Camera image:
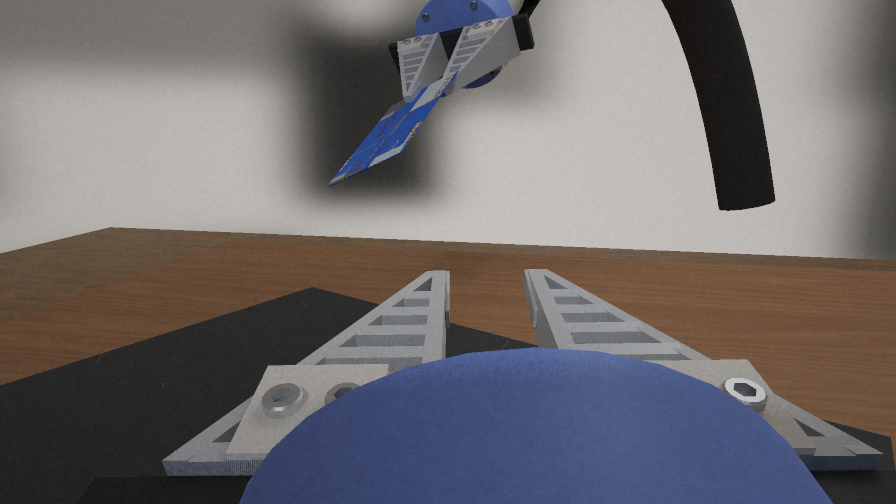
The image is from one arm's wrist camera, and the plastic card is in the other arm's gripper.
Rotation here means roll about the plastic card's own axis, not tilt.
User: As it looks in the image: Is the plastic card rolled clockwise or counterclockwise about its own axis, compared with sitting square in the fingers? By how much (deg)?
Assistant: 17° counterclockwise

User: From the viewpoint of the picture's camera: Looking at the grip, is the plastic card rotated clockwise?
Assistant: No

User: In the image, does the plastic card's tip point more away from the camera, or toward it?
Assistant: Toward

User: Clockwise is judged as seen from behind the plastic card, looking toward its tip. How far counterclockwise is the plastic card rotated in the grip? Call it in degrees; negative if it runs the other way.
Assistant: -17
